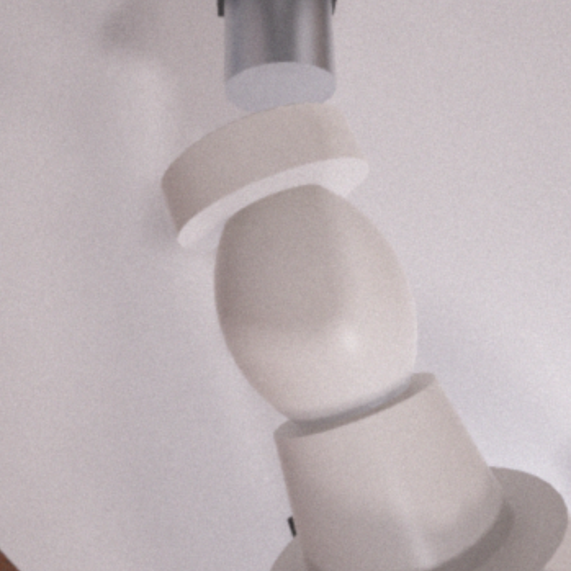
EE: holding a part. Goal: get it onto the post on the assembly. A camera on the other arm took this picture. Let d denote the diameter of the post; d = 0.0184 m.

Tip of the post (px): [280, 91]
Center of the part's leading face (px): [254, 159]
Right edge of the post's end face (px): [336, 88]
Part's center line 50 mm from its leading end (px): [397, 515]
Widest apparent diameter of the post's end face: 112 px
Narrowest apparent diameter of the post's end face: 51 px
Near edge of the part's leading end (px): [246, 114]
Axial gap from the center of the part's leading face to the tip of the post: 13.1 mm
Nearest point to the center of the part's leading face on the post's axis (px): [282, 167]
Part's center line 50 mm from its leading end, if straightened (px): [262, 530]
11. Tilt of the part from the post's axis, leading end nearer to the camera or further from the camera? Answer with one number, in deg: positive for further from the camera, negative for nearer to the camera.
+4
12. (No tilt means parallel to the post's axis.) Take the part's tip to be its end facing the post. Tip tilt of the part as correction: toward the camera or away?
As correction, the tip should be tilted 4° toward the camera.
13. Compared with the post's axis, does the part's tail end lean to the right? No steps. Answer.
Yes
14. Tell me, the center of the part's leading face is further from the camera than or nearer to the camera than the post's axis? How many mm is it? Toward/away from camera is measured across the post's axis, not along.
Nearer, 4.4 mm
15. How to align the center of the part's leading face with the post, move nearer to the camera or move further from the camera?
Further
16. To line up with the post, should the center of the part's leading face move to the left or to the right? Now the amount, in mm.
Right, 4.4 mm
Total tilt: 20°
